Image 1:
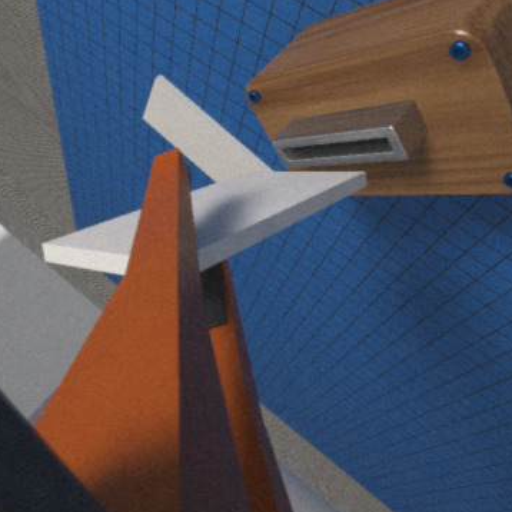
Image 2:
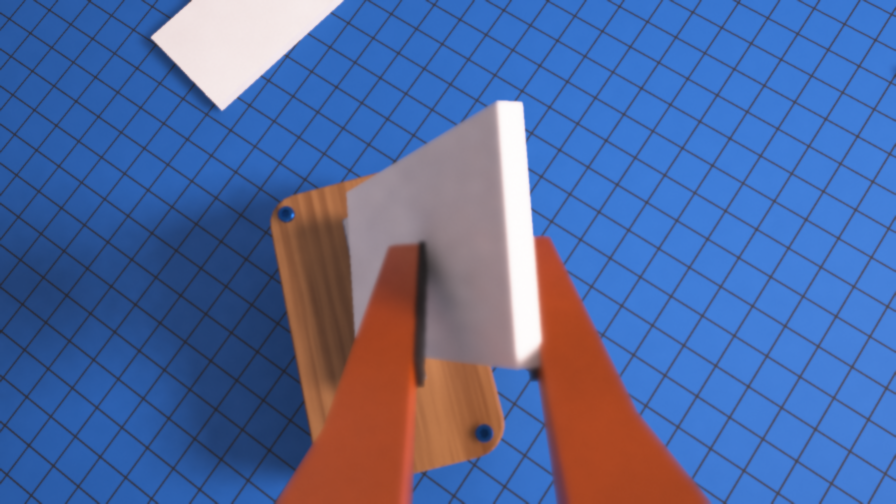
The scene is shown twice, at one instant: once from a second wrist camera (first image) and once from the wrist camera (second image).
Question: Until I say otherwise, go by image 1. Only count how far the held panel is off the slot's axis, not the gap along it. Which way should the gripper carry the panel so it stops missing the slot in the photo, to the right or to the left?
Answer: It should carry it to the right.

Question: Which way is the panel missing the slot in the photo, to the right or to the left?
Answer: It's missing it to the left.

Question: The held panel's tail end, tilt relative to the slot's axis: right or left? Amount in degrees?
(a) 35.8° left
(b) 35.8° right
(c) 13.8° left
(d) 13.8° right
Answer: c

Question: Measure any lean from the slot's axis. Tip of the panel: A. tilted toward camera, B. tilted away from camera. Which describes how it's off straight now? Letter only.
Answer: B

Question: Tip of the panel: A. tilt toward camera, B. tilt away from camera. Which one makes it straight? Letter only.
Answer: A

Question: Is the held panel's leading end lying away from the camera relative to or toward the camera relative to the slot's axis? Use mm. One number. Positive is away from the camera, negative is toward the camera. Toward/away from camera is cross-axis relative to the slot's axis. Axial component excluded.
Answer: 5.9

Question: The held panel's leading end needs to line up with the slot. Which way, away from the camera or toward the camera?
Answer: Toward

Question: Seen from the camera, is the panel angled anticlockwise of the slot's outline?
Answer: No

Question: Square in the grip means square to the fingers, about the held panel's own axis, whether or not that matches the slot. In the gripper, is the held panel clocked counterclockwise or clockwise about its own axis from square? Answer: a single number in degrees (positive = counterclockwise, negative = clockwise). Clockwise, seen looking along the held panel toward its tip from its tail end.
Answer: 0.8

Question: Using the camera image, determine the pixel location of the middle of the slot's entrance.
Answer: (332, 150)

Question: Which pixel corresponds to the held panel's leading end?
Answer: (304, 178)

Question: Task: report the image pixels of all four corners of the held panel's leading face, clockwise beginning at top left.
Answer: (250, 171), (366, 171), (367, 185), (251, 183)

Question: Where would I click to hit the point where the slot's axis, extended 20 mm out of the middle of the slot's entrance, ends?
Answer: (295, 194)

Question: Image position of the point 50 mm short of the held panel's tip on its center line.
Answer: (198, 221)

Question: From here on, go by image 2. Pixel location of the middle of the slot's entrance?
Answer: (380, 295)

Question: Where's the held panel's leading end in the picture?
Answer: (359, 270)

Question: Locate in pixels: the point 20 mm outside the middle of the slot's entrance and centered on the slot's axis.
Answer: (364, 281)

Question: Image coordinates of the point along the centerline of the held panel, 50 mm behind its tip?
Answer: (438, 251)

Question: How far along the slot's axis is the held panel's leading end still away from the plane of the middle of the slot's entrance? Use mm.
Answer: 9.6 mm

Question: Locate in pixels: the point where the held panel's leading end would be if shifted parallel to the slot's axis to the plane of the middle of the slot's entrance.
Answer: (366, 277)

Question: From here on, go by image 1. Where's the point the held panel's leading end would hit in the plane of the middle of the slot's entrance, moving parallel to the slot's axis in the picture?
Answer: (321, 158)

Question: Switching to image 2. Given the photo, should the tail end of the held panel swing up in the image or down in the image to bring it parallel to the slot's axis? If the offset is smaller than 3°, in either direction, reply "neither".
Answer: Up

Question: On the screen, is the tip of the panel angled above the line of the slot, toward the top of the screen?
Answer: Yes
